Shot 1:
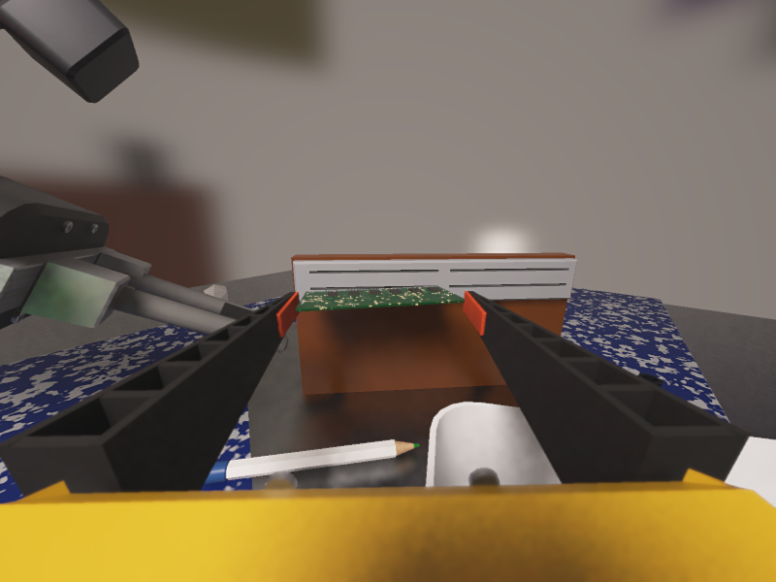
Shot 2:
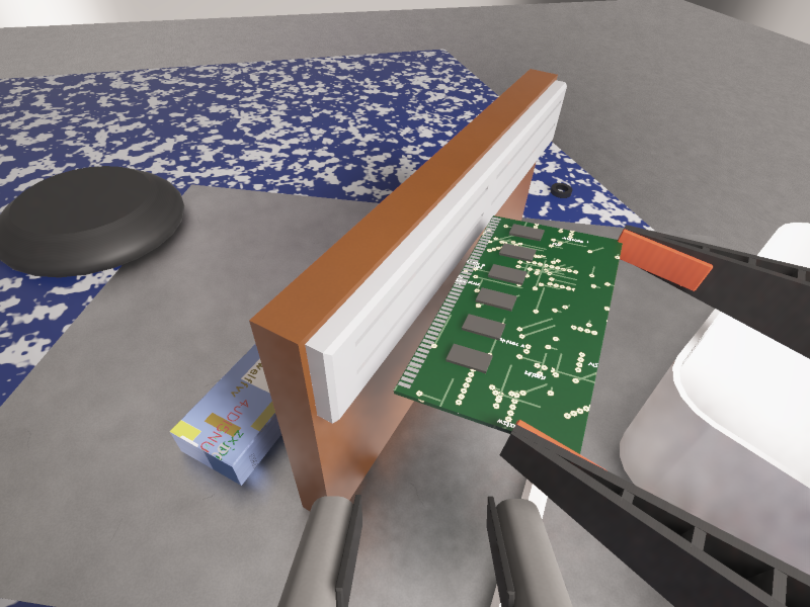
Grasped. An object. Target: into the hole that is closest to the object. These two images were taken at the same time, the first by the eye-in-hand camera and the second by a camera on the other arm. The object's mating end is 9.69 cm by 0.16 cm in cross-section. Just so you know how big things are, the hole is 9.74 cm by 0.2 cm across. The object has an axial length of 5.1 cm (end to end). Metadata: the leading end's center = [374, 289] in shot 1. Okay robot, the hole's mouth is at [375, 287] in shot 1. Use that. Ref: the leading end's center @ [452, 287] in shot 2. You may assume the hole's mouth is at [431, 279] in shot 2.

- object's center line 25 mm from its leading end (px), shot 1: [379, 296]
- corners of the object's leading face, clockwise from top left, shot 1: [309, 291], [434, 285], [434, 288], [309, 293]
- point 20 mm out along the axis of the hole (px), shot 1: [376, 295]
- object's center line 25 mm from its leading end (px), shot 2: [523, 305]
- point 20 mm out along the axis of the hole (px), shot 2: [482, 299]
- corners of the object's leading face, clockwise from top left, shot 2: [490, 218], [490, 221], [397, 387], [396, 383]
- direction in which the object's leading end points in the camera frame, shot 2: [-0.91, -0.25, 0.33]
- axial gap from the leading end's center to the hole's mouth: 8.8 mm
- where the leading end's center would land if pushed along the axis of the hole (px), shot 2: [430, 279]
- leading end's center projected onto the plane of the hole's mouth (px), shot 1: [373, 286]

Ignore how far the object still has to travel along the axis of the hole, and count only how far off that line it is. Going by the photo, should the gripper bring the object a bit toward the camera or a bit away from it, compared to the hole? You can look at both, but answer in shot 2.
A bit away from the camera, 1.5 mm.

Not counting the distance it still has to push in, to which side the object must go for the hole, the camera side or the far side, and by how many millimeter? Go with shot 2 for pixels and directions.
To the far side, 1.5 mm.

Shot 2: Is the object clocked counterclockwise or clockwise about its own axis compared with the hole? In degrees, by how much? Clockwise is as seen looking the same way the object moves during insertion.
0.5 degrees counterclockwise

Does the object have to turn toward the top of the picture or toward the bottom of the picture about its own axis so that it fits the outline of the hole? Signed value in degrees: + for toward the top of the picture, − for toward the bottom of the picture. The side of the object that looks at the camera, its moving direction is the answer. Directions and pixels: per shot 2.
0.5

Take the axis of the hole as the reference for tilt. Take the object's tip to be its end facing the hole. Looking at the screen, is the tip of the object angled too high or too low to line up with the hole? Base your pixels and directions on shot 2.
Too low

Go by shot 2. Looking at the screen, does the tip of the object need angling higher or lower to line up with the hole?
Higher
